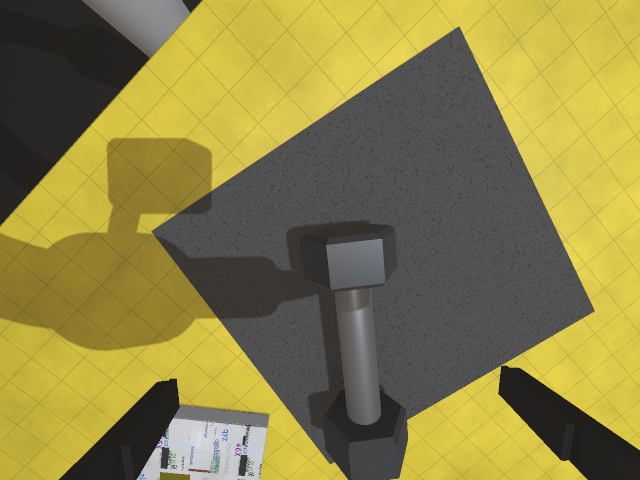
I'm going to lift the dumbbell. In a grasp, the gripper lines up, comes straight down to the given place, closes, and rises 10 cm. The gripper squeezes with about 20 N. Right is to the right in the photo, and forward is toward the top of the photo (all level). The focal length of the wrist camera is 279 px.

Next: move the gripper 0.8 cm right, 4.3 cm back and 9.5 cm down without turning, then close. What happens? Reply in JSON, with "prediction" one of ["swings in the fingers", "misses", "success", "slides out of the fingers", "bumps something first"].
{"prediction": "success"}

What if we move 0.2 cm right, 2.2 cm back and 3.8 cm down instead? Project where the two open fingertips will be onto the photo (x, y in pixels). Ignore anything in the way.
(223, 376) and (444, 368)

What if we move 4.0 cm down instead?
(218, 331) and (442, 324)

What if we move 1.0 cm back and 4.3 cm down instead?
(221, 346) and (437, 338)

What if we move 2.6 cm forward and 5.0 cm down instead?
(221, 270) and (436, 265)
